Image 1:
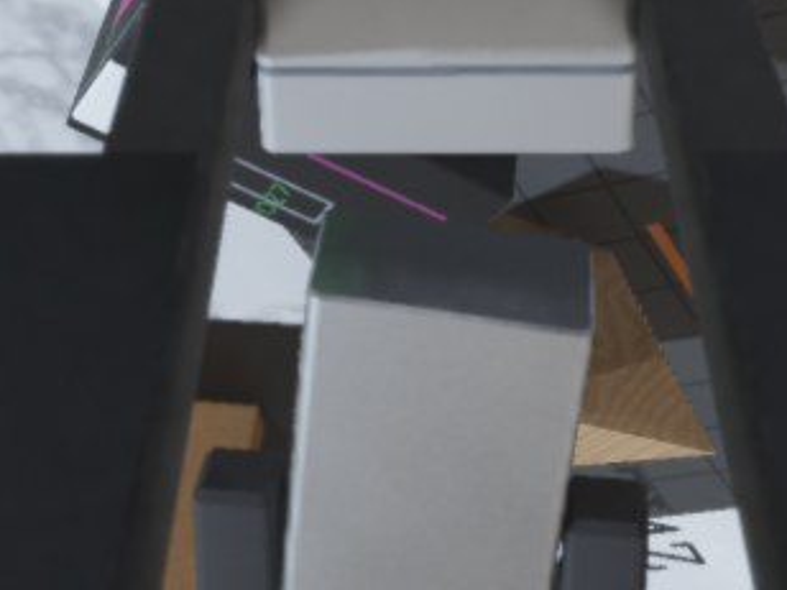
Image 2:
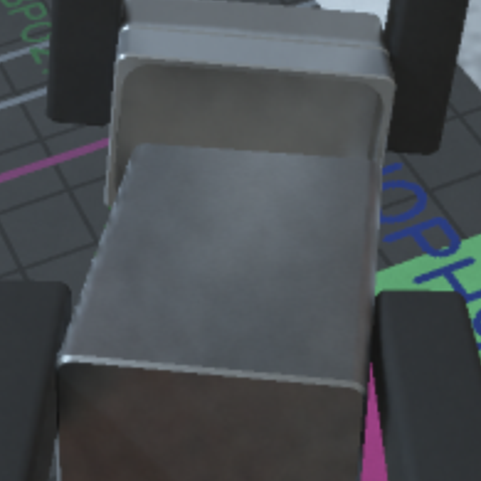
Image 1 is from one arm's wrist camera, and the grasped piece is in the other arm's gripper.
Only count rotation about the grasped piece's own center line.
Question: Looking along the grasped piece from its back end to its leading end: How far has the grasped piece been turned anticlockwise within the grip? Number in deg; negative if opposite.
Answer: -1
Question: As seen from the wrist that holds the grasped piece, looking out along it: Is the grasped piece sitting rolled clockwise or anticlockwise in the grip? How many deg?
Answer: 1° clockwise
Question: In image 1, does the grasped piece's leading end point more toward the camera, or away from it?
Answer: Toward
